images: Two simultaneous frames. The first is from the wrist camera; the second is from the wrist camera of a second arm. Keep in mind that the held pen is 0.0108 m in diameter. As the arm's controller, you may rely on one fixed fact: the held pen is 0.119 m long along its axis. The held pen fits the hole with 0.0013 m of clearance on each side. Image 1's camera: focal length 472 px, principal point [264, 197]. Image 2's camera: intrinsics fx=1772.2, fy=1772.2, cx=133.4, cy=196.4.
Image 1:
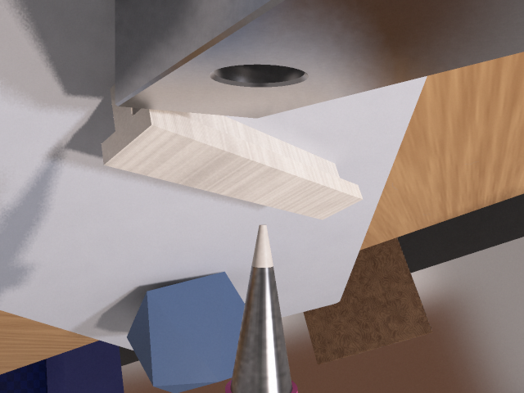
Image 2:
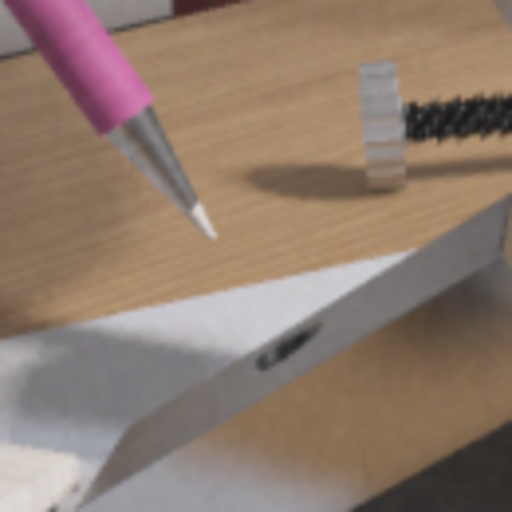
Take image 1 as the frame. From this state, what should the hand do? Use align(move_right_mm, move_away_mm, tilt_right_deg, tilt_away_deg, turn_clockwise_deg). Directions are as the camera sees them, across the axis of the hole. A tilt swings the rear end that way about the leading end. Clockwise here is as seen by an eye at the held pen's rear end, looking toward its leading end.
align(-0.7, 0.4, 0, 0, 0)
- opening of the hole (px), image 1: [259, 77]
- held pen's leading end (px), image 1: [262, 224]
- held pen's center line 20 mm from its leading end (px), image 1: [261, 358]
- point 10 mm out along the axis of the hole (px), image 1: [258, 144]
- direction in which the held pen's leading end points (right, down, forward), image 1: [0.01, -1.00, -0.02]
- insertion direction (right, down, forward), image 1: [0.01, -1.00, -0.03]
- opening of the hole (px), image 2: [286, 346]
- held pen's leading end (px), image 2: [213, 238]
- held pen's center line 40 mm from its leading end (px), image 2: [70, 39]
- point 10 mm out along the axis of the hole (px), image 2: [252, 298]
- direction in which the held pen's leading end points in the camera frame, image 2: [0.58, 0.81, 0.08]
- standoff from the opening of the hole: 21.9 mm
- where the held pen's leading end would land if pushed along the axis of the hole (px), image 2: [289, 345]
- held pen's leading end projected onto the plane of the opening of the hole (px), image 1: [263, 76]
